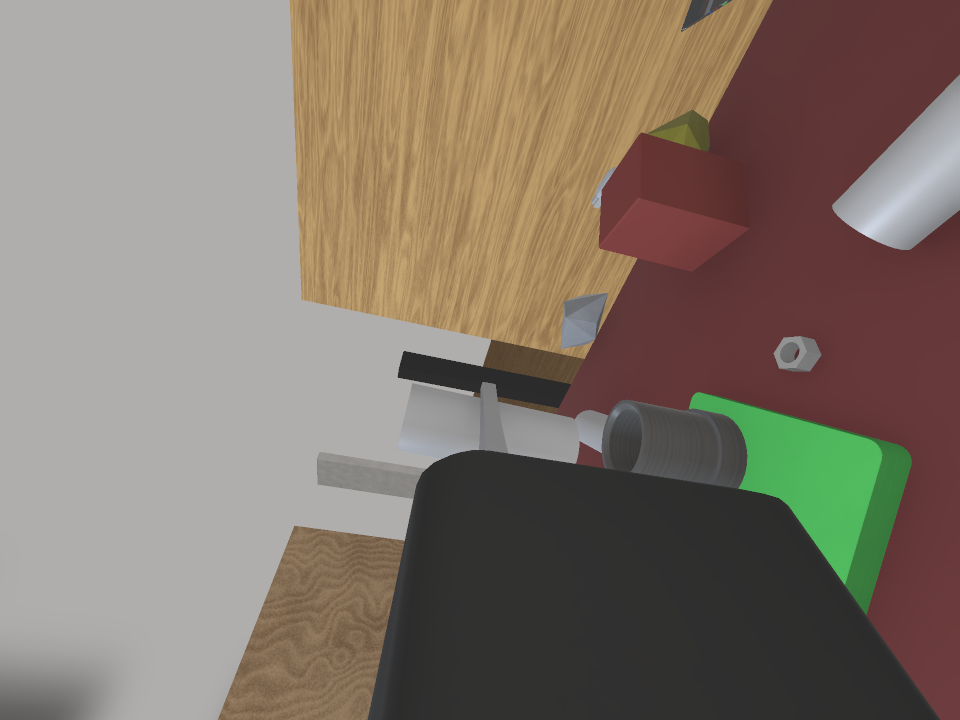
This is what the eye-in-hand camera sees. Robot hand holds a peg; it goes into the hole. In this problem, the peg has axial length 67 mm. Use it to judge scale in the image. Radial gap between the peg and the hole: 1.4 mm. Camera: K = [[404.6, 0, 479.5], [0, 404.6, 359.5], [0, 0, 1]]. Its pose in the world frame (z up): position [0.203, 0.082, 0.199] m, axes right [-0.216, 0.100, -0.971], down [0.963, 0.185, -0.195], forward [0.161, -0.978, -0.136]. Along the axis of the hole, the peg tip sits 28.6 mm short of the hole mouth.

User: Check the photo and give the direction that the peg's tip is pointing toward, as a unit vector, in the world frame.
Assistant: [0.03, -0.01, -1.00]
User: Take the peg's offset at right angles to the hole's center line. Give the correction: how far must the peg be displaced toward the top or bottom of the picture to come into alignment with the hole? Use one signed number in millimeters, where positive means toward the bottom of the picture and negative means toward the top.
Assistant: -8.0 mm
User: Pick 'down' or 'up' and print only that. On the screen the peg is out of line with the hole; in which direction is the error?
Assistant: down
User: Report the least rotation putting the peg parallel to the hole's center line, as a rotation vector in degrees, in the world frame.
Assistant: [1, 2, 0]
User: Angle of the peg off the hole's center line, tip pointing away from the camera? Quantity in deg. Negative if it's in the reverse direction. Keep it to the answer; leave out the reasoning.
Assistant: 1.1
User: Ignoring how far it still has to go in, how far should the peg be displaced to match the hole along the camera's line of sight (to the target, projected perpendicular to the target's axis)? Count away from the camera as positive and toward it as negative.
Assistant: +8.9 mm
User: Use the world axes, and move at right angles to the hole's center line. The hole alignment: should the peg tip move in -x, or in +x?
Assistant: -x
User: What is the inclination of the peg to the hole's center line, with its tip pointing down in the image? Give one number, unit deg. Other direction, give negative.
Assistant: 1.5
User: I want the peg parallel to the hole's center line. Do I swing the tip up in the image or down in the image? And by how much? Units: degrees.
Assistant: 1.5° up
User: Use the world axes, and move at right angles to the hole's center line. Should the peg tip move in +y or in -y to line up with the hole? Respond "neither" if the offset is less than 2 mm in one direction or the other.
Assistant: -y
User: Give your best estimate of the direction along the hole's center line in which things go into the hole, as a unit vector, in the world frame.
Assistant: [0.00, 0.00, -1.00]
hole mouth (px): [620, 439]
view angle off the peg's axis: 67.3°
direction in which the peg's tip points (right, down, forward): [0.96, 0.22, 0.15]
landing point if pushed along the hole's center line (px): [629, 460]
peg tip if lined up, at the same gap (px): [560, 428]
